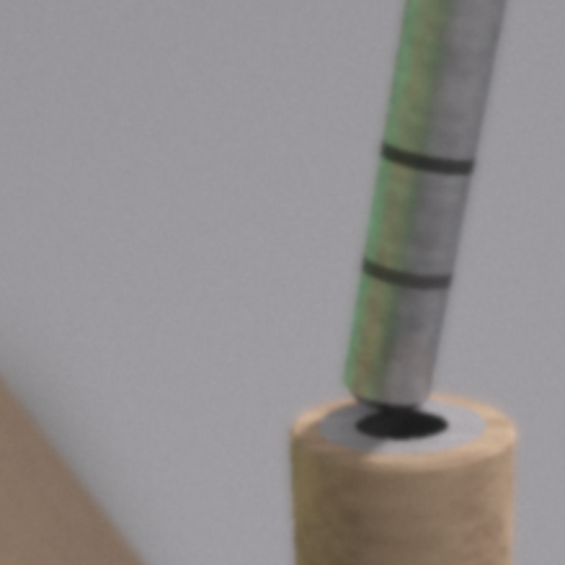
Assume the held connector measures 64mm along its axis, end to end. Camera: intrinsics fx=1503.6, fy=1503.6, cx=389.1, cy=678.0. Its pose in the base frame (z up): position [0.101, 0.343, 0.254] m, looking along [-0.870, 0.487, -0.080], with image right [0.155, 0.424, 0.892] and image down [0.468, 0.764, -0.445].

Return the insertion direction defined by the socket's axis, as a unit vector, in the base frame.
[0.00, 0.91, -0.42]

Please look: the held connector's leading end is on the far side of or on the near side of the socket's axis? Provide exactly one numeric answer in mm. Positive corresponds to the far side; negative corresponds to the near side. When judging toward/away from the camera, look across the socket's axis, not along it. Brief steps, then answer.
Tip at (383,400), socket at (401,425)
Gap along the axis ≈ 0.6 mm
Pushed straight in, it lands at (384,408)
Its miss has a component of 17.4 px to the far side
Scale that way ≈ 4.61 px/mm
Offset = 17.4 / 4.61 = 3.8 mm
Final answer: +3.8

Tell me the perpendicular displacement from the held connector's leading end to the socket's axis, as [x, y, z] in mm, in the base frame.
[3.9, 0.3, 0.6]

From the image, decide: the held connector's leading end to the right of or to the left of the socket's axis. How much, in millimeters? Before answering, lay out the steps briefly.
Tip at (383,400), socket at (401,425)
Gap along the axis ≈ 0.6 mm
Pushed straight in, it lands at (384,408)
Its miss has a component of 17.6 px left
Scale that way ≈ 14.27 px/mm
Offset = 17.6 / 14.27 = 1.2 mm
Final answer: left, 1.2 mm

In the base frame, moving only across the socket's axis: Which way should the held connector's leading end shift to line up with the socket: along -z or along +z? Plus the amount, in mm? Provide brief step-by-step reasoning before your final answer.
Move right ≈ 1.2 mm, along [0.15, 0.41, 0.90]
Move to the far side ≈ -3.8 mm, along [-0.99, 0.06, 0.14]
z: 1.2 × 0.9 + -3.8 × 0.14 = 0.5 mm
Final answer: +z, 0.5 mm

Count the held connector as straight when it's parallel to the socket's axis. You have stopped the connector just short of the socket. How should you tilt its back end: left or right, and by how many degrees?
Left, 11°

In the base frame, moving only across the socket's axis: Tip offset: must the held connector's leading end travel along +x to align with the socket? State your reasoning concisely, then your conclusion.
Move right ≈ 1.2 mm, along [0.15, 0.41, 0.90]
Move to the far side ≈ -3.8 mm, along [-0.99, 0.06, 0.14]
x: 1.2 × 0.15 + -3.8 × -0.99 = 3.9 mm
Final answer: yes
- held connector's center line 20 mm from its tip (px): (436,107)
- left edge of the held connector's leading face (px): (353,395)
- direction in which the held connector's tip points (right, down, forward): [-0.17, 0.86, 0.48]
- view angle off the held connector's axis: 71°
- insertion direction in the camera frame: [0.01, 0.88, 0.48]
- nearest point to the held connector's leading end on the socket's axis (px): (401,417)
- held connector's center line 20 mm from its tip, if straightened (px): (379,101)
